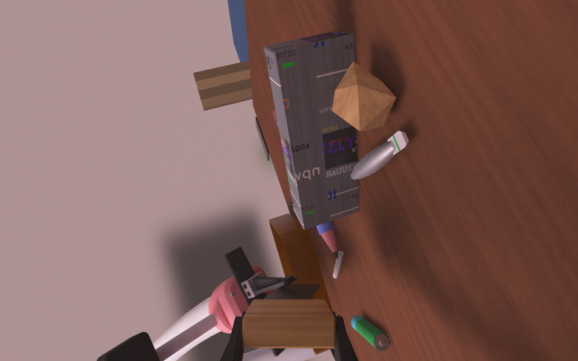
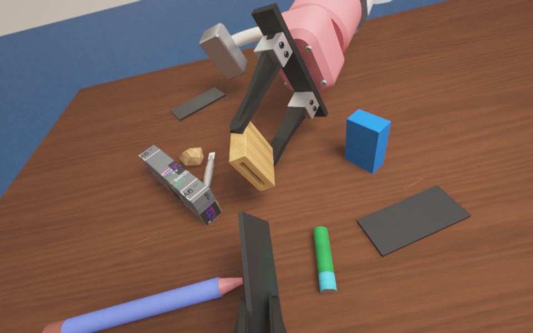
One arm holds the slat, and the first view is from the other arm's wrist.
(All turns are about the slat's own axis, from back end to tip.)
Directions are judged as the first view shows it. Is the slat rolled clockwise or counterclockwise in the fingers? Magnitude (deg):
Clockwise, 30 degrees
